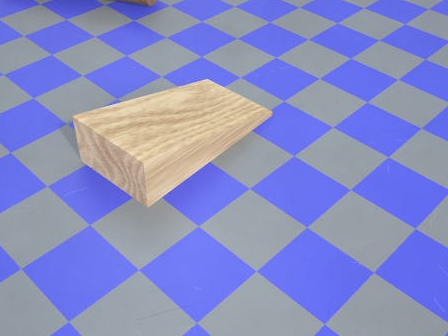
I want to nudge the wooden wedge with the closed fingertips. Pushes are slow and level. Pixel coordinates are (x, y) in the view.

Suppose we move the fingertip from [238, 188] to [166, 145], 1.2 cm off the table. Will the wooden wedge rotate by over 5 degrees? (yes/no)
yes
